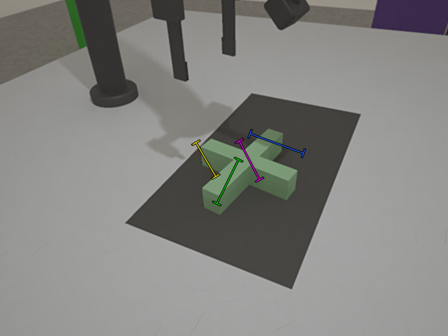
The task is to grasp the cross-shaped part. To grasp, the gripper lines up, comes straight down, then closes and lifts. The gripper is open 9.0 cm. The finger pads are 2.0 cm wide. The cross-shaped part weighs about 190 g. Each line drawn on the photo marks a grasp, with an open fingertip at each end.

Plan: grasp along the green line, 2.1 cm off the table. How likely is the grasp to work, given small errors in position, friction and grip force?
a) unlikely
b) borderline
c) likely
a
